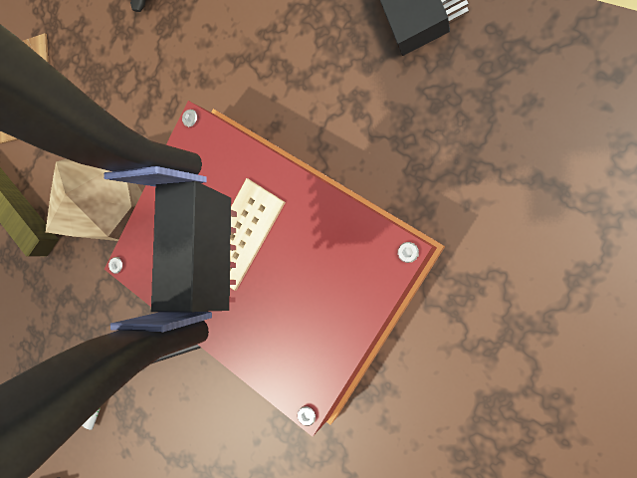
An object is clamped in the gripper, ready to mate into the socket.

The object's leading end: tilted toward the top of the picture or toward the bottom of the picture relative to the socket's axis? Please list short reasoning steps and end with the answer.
Leading end at [225, 256]
20 mm back along its center line: [189, 249]
If it were straight, that would be at [184, 257]
The difference has a component of 8.3 px toward the top of the picture
At about 3.9 px/mm, that's 8.3 / 3.9 = 2.1 mm
Its back end leans asin(2.1 / 20) = 6° that way, so its leading end points toward the bottom of the picture
Answer: Down
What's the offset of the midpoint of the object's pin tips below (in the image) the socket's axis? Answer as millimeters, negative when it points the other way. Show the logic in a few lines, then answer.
Leading end at [225, 256], socket at [239, 234]
Gap along the axis ≈ 31.3 mm
Pushed straight in, it lands at [271, 256]
Its miss has a component of 20.7 px toward the bottom of the picture
Scale that way ≈ 2.73 px/mm
Offset = 20.7 / 2.73 = 7.6 mm
Answer: 7.6
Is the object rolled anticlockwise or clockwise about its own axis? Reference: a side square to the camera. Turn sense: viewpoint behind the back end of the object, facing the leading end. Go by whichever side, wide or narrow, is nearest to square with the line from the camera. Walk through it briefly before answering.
Across its leading end, its midline runs from [225, 302] to [226, 212]
Square to the camera, that would run from [216, 301] to [235, 212]
So it's rolled about 12° anticlockwise
Answer: Anticlockwise
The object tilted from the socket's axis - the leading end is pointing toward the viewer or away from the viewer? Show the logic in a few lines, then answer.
Leading end at [225, 256]
20 mm back along its center line: [189, 249]
If it were straight, that would be at [184, 257]
The difference has a component of 4.1 px toward the viewer
At about 3.31 px/mm, that's 4.1 / 3.31 = 1.2 mm
Its back end leans asin(1.2 / 20) = 3° that way, so its leading end points away from the viewer
Answer: Away
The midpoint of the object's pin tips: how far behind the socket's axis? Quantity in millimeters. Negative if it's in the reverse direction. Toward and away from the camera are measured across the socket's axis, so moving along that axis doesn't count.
-13.3
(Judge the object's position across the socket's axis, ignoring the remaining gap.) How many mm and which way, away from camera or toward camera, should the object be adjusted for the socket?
13.3 mm away from the camera.
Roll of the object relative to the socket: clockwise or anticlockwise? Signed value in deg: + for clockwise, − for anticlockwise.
-34
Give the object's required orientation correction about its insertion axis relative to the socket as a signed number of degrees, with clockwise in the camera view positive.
34°
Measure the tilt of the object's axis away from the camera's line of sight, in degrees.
28
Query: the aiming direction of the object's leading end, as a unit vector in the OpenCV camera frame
[0.26, 0.12, 0.96]
